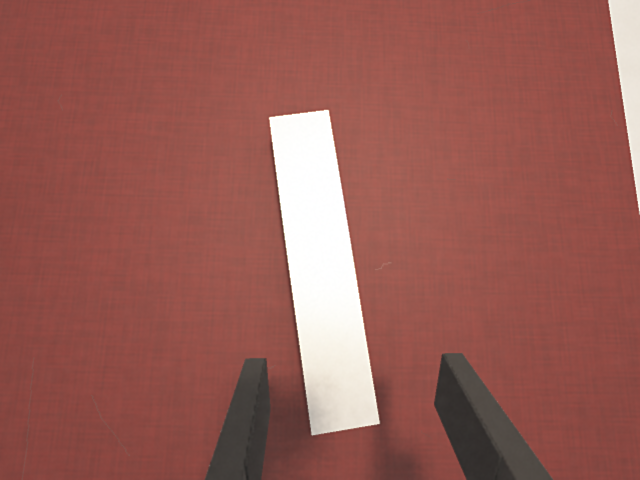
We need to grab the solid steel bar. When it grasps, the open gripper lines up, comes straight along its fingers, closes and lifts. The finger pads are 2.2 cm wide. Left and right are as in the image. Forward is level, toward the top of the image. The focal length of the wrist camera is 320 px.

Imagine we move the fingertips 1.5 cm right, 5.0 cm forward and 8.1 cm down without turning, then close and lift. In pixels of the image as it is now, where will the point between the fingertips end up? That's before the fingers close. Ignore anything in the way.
(359, 257)

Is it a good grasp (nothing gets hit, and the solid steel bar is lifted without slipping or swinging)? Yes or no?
No
